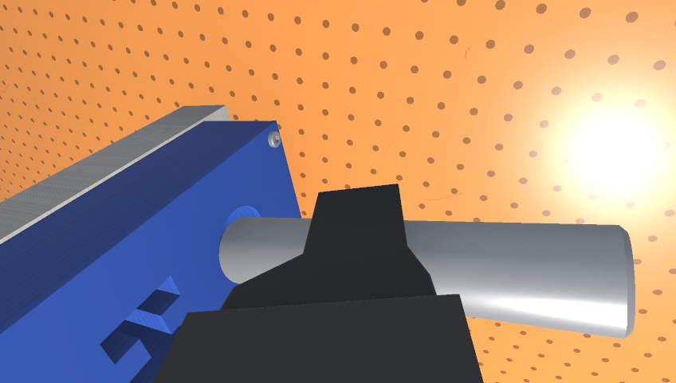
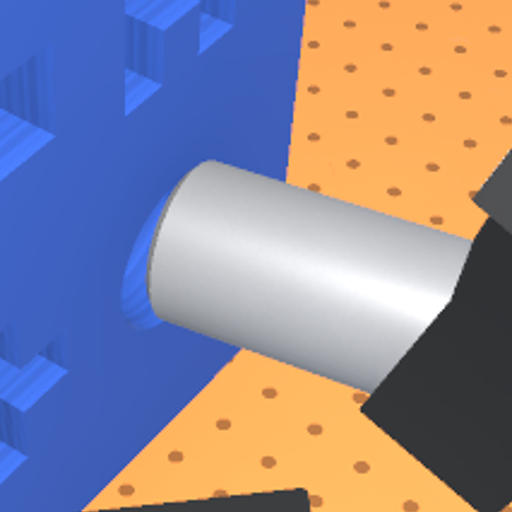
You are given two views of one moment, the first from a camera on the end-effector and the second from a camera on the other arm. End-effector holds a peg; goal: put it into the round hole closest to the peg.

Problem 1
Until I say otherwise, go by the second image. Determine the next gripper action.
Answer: Tilt the peg's back end 7.8° down in the image and 3.2° toward the camera, pivoting on its tip. Move the peg 2 mm down in the image and 3 mm away from the camera. Then slide it straight in.
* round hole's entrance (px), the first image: (243, 240)
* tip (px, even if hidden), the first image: (241, 249)
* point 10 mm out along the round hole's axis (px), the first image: (266, 244)
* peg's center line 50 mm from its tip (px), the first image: (367, 259)
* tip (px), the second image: (180, 238)
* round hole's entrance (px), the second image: (174, 251)
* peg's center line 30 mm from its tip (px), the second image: (375, 303)
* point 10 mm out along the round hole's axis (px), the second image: (230, 279)
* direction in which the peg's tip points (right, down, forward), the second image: [-0.86, -0.37, 0.36]
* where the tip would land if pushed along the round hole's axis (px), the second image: (171, 234)
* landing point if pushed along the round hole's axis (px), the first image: (238, 249)
